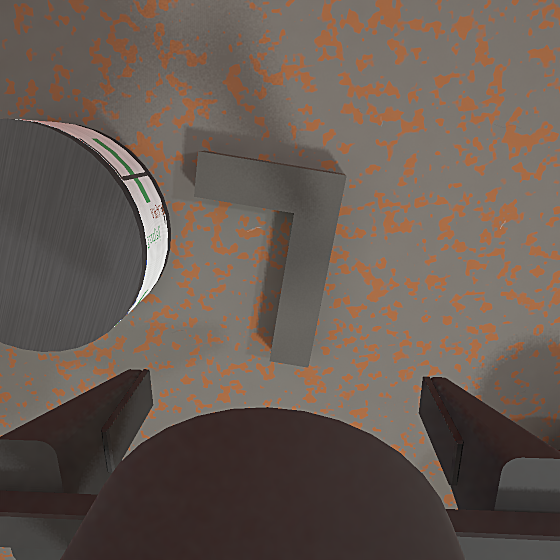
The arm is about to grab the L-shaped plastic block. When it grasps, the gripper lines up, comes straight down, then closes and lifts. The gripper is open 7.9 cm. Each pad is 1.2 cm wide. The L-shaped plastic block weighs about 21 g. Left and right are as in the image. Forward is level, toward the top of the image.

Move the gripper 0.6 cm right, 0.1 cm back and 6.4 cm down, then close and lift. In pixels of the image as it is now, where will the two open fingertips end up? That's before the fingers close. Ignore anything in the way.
(214, 310) and (396, 313)

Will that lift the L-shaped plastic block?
Yes.
